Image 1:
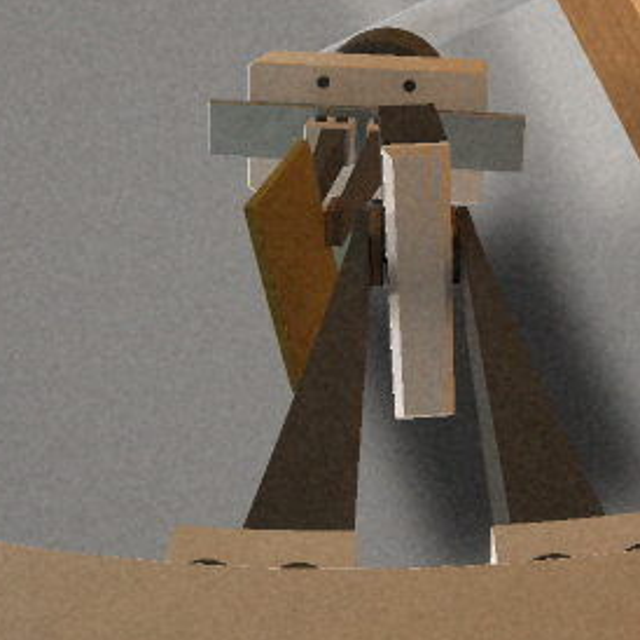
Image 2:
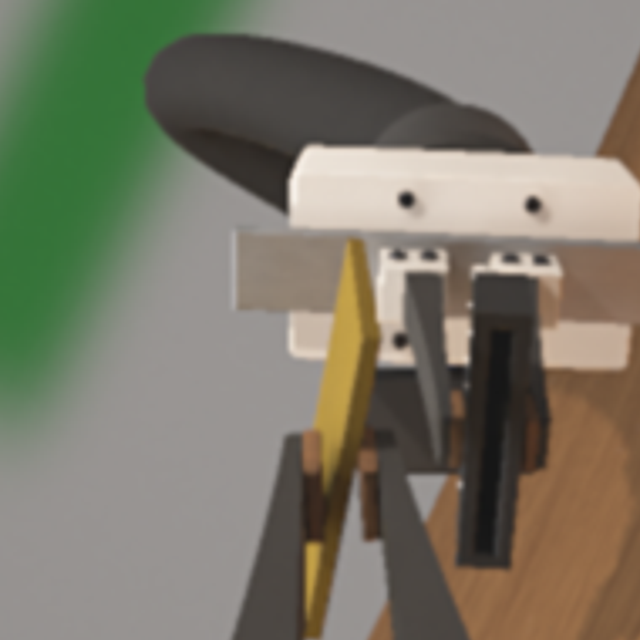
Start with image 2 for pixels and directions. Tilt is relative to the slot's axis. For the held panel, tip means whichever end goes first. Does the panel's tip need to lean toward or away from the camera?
It needs to lean toward the camera.
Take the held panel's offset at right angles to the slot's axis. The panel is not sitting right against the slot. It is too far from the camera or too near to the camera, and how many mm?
Too near to the camera, by 14.1 mm.
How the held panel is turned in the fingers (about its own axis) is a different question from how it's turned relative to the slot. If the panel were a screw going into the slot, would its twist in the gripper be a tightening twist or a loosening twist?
It would be a tightening twist of 13 degrees.
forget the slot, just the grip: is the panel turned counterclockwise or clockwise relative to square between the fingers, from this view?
clockwise
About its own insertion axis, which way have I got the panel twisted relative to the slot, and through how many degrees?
Clockwise, through 9 degrees.
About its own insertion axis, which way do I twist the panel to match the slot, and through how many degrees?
Counterclockwise, through 9 degrees.
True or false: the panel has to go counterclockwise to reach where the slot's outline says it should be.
True.
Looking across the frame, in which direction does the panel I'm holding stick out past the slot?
To the left.
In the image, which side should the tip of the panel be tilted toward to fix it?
Right
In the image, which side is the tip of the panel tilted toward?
Left
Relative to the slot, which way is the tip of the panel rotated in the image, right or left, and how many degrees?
Left, 7 degrees
